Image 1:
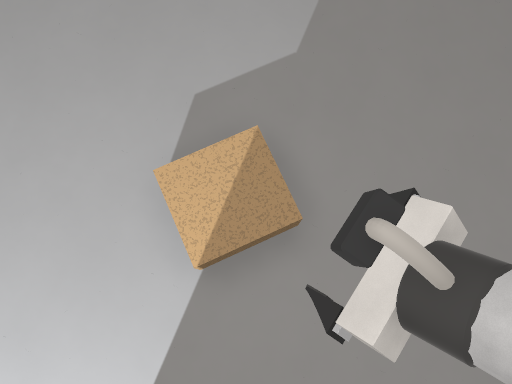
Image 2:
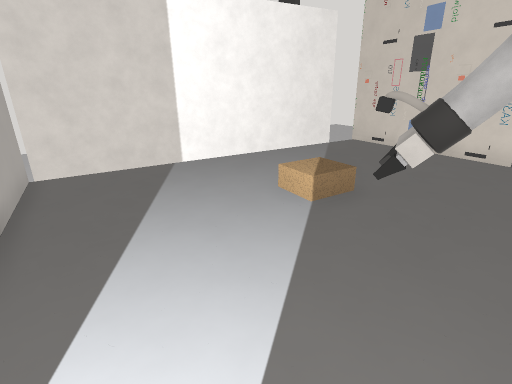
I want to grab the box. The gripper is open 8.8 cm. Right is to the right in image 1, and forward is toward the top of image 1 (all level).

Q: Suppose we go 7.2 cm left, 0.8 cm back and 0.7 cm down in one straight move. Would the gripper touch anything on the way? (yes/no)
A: yes
